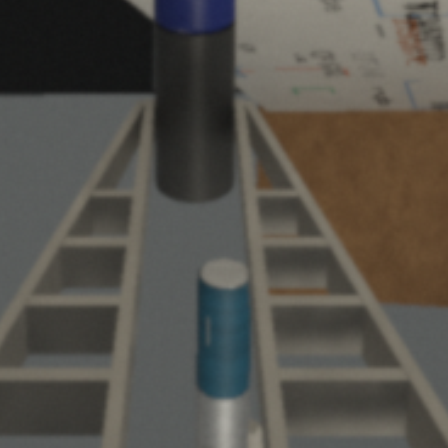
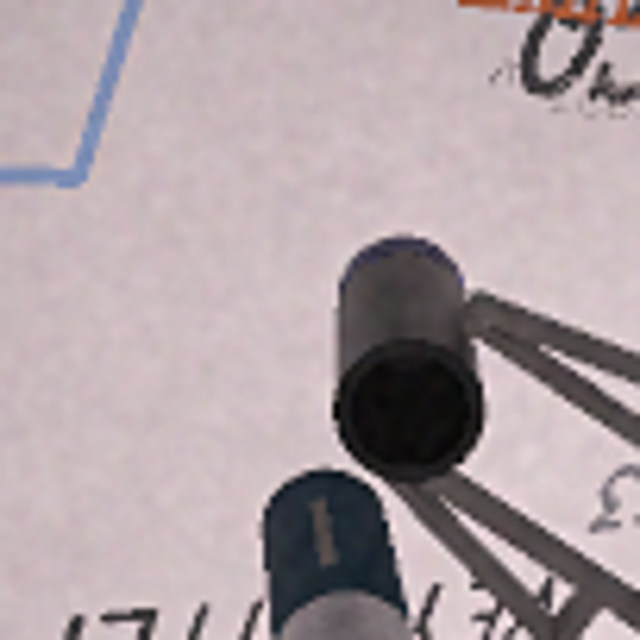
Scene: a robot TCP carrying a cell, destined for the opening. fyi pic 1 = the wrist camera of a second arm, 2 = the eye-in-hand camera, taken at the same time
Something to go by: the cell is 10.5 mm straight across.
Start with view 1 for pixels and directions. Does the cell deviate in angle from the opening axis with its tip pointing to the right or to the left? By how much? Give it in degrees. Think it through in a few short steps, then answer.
Tip at [225, 273]
30 mm back along its center line: [222, 416]
If it were straight, that would be at [224, 404]
The difference has a component of 2.0 px to the left
At about 5.06 px/mm, that's 2.0 / 5.06 = 0.4 mm
Its tail end leans asin(0.4 / 30) = 1° that way, so its tip points to the right
Final answer: 1° right

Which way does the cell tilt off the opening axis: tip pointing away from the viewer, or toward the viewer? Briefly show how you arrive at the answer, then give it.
Tip at [225, 273]
30 mm back along its center line: [222, 416]
If it were straight, that would be at [224, 404]
The difference has a component of 12.2 px toward the viewer
At about 4.16 px/mm, that's 12.2 / 4.16 = 2.9 mm
Its tail end leans asin(2.9 / 30) = 6° that way, so its tip points away from the viewer
Final answer: Away

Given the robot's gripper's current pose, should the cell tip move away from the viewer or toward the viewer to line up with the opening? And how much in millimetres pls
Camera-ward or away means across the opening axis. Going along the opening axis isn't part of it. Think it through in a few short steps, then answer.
View 1: tip at [225, 273], opening at [194, 180]
View 2: tip at [324, 525], opening at [409, 411]
Let g be the gap along the axis, d the offset away from view 1's camera, and s the offset to the right in view 1
s ≈ 5.7 mm
In view 1 it looks 16.9 mm out along the axis: 0.85 g - 0.52 d + 0.01 s = 16.9
In view 2 it looks -7.7 mm across the axis (right is positive): -0.79 d - 0.61 s = -7.7
Solving: g = 23.1 mm, d = 5.3 mm
Final answer: 5.3 mm toward

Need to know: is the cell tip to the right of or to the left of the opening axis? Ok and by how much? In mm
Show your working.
Tip at [225, 273], opening at [194, 180]
Gap along the axis ≈ 23.0 mm
Pushed straight in, it lands at [226, 165]
Its miss has a component of 31.4 px to the right
Scale that way ≈ 5.46 px/mm
Offset = 31.4 / 5.46 = 5.8 mm
Final answer: 5.8 mm right
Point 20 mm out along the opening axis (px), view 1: [194, 277]
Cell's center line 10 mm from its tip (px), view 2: [333, 579]
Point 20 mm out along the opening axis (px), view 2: [414, 491]
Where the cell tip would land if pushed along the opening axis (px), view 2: [328, 429]
